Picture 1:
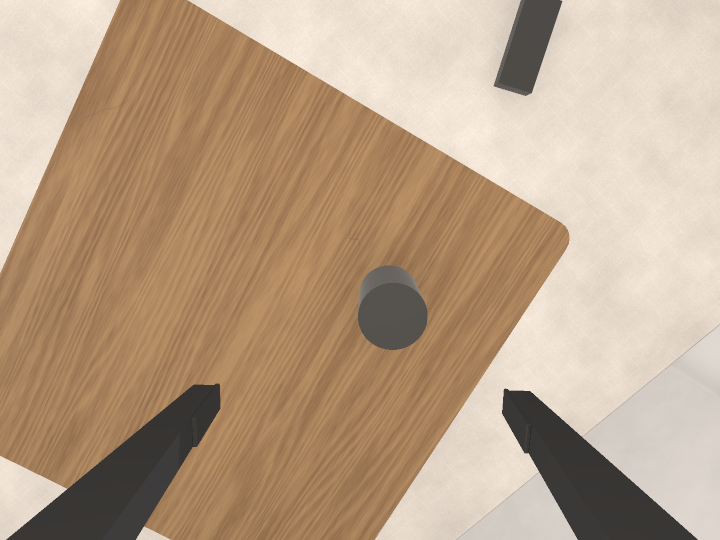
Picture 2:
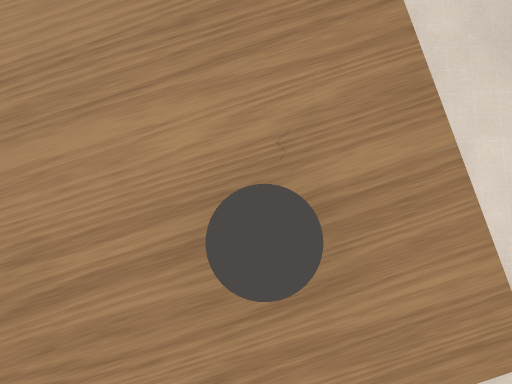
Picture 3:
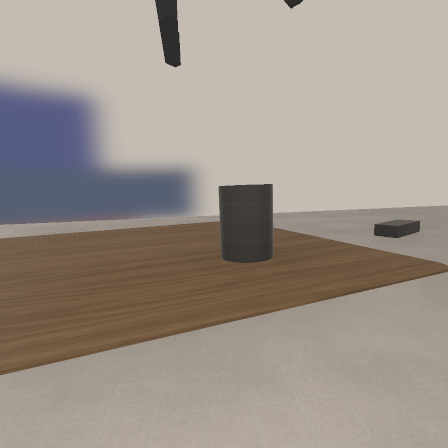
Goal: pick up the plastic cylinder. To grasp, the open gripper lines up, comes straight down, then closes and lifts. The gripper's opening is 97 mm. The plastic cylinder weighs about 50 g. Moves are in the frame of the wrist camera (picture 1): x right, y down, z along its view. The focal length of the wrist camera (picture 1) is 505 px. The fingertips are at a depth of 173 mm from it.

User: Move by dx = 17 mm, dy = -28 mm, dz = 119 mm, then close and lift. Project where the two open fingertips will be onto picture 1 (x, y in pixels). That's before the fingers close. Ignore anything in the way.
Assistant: (306, 296) and (474, 298)

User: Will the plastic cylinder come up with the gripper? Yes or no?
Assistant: Yes

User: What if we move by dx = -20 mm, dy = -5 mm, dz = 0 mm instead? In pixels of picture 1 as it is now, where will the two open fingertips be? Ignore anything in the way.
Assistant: (162, 380) and (444, 386)

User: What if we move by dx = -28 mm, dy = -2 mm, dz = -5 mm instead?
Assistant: (131, 392) and (422, 398)
